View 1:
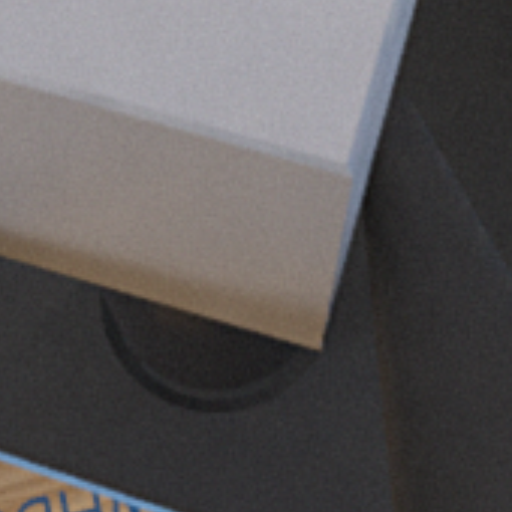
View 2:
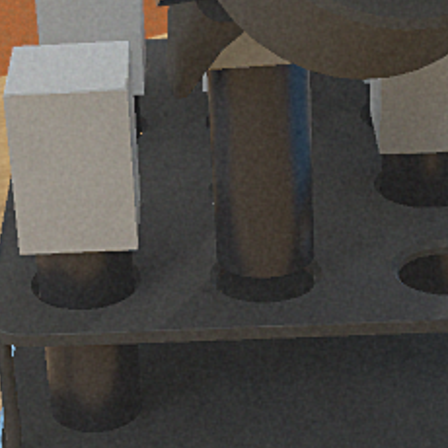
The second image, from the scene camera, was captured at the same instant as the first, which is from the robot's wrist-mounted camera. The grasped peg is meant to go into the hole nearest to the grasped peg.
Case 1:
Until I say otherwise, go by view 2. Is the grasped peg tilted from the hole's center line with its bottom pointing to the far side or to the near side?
near side

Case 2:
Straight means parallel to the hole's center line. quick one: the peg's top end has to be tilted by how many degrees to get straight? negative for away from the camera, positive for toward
+4°

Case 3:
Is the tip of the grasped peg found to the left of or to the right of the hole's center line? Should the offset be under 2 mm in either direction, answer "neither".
neither

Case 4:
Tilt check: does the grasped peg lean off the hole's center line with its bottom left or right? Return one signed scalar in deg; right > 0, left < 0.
1
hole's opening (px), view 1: (218, 289)
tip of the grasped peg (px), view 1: (216, 282)
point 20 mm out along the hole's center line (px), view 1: (211, 265)
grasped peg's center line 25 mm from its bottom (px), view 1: (209, 235)
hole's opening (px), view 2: (265, 273)
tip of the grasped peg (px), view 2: (265, 256)
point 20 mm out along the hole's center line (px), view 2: (264, 215)
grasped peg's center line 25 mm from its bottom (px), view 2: (262, 179)
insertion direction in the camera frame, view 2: [0.08, 0.84, 0.53]
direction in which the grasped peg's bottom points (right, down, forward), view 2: [0.09, 0.88, 0.47]
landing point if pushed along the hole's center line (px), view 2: (265, 273)
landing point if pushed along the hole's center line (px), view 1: (218, 289)
